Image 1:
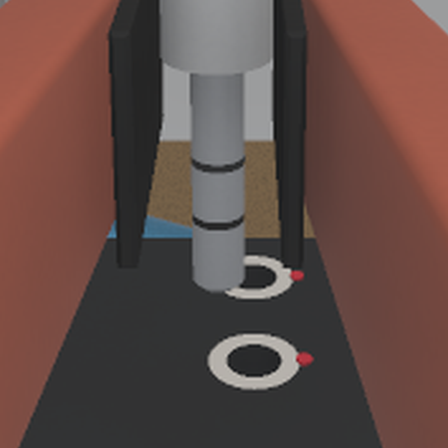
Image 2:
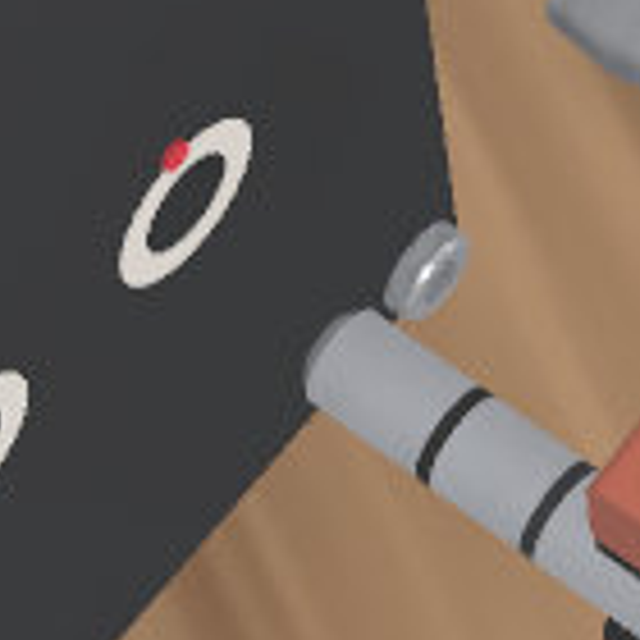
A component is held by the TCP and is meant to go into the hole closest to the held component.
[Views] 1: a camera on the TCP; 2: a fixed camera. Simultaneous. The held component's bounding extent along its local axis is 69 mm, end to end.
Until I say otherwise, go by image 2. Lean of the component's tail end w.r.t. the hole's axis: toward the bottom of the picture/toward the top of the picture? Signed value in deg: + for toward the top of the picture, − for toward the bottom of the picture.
0
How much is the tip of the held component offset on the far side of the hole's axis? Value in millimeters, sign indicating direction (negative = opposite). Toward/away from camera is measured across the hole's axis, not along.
4.0
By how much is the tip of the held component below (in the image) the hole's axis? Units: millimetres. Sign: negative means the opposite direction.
2.0
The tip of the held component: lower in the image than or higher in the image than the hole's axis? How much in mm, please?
lower, 2.0 mm
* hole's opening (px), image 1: (254, 360)
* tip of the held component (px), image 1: (218, 283)
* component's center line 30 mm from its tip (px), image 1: (217, 54)
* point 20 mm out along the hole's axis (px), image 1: (254, 218)
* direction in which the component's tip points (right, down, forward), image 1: [0.00, 0.95, 0.31]
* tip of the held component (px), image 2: (328, 346)
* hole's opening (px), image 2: (185, 202)
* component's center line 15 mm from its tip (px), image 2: (533, 492)
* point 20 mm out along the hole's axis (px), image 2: (458, 396)
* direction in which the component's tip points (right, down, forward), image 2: [-0.79, -0.55, 0.27]
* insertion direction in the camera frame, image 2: [-0.79, -0.55, 0.27]
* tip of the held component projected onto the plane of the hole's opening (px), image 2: (186, 244)
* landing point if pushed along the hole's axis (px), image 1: (219, 356)
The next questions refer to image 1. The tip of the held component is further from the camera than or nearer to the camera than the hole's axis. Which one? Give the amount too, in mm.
further, 0.8 mm
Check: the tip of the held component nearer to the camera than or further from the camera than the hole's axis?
further
